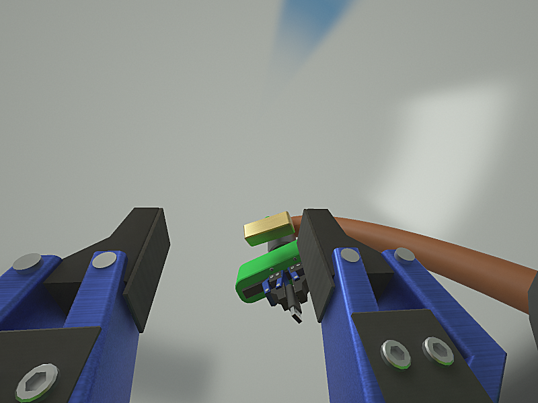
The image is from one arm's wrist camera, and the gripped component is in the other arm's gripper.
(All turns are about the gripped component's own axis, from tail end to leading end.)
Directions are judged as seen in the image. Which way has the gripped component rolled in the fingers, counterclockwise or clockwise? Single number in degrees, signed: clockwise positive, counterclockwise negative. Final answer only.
-15
